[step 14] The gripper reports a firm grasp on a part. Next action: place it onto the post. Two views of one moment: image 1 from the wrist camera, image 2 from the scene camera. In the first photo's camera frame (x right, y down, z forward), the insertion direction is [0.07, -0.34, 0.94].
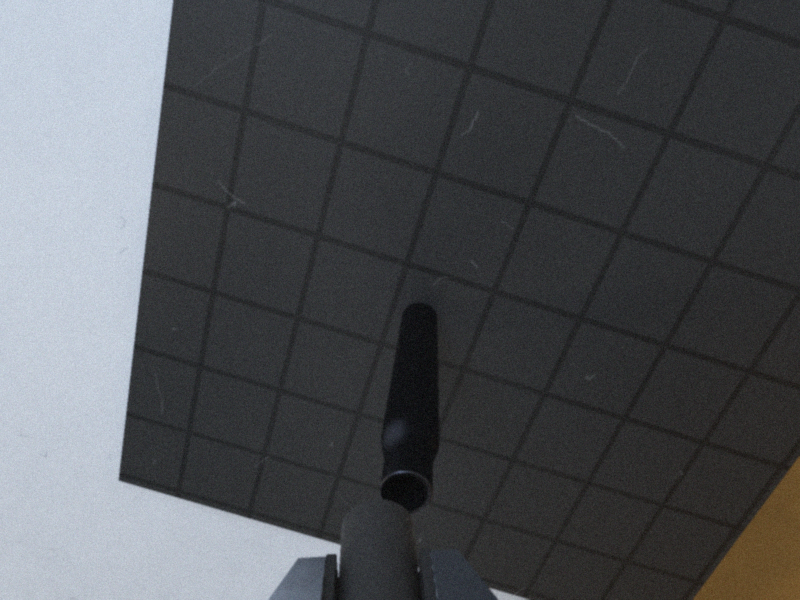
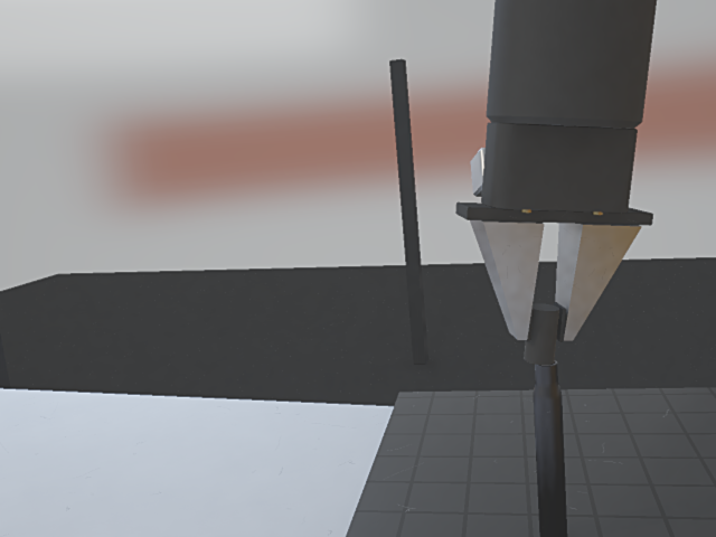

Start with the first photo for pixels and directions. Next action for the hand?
Tilt the part's rear end 8 deg left, pivoting on its leading end. Move the part 5.1 mm right and 6.2 mm to the near side. Then slide it straight on.
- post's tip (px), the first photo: [406, 493]
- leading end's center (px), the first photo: [377, 526]
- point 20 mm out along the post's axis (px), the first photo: [399, 579]
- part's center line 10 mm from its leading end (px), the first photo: [378, 569]
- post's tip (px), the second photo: [546, 362]
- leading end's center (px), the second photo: [538, 360]
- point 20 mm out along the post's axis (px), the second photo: [544, 324]
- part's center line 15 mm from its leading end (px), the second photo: [541, 331]
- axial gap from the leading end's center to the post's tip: 3.4 mm
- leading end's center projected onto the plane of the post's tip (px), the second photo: [539, 367]
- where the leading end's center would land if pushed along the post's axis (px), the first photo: [379, 513]

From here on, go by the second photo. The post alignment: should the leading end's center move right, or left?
right

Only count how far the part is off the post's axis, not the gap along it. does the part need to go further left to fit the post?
no
